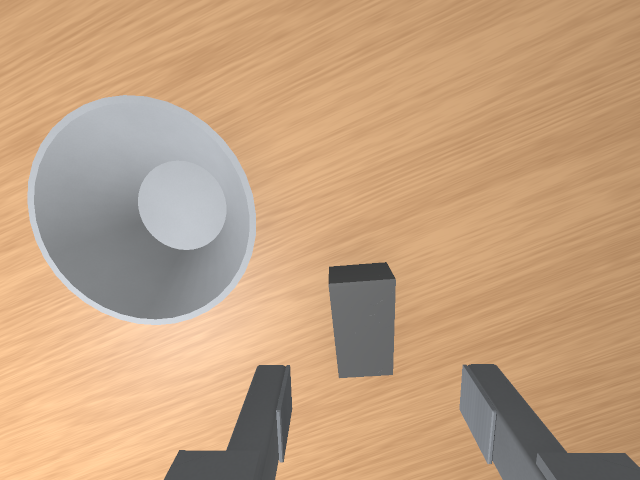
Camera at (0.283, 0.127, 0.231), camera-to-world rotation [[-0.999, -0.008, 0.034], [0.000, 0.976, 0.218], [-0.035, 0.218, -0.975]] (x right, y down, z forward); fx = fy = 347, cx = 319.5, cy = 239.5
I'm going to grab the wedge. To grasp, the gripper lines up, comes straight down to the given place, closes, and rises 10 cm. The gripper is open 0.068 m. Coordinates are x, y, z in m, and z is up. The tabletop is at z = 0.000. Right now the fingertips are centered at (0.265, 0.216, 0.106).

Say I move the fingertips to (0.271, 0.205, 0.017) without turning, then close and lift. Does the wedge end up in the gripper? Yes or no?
Yes

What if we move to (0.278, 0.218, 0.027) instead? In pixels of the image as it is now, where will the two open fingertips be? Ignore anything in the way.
(285, 311) and (393, 310)

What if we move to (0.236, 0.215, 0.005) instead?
(350, 294) and (450, 293)

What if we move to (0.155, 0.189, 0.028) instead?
(487, 269) and (604, 268)

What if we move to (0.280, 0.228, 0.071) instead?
(270, 365) and (403, 364)
